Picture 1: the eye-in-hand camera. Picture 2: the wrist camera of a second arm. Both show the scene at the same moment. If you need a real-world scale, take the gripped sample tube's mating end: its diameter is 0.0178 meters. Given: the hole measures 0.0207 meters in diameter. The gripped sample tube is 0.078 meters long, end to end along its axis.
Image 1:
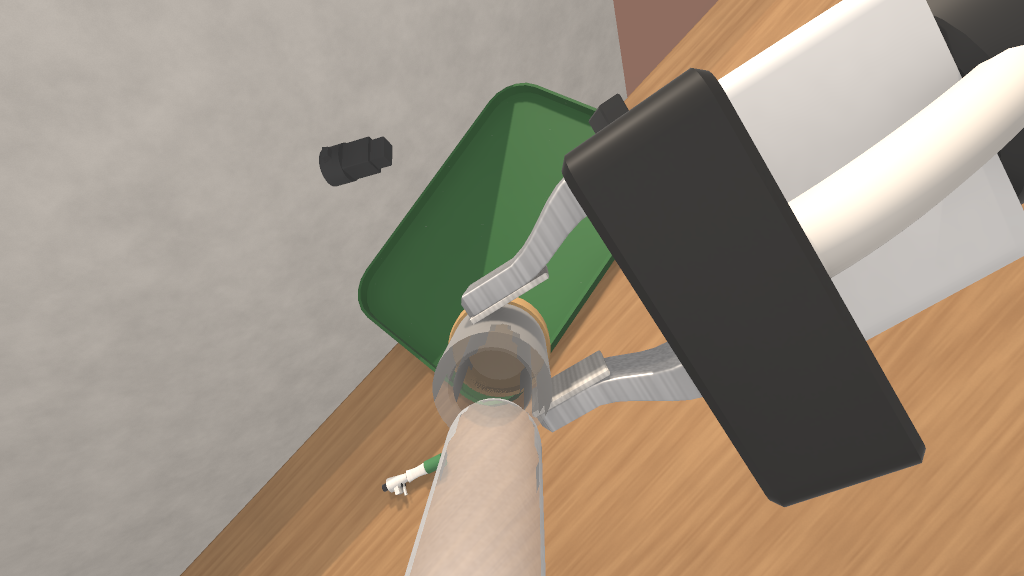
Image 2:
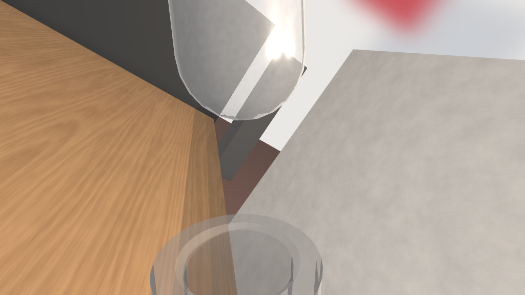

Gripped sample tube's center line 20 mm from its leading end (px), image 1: (488, 487)
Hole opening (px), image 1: (492, 390)
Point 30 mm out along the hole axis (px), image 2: (237, 94)
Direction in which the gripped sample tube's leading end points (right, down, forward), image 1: [0.04, -0.27, 0.96]
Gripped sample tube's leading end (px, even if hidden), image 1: (497, 422)
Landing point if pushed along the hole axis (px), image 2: (246, 272)
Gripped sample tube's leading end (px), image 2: (246, 119)
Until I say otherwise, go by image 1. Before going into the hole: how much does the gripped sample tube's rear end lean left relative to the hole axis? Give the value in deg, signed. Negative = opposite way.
0
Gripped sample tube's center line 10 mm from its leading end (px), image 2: (240, 47)
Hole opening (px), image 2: (239, 255)
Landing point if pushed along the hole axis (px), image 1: (502, 375)
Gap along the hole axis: 26.6 mm
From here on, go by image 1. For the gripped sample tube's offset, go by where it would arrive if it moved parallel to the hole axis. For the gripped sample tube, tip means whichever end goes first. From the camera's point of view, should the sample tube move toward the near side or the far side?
Toward the far side.
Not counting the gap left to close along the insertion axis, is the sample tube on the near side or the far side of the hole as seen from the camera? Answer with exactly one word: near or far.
near
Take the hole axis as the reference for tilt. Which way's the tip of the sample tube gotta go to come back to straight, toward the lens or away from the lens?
Away
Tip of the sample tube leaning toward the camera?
Yes
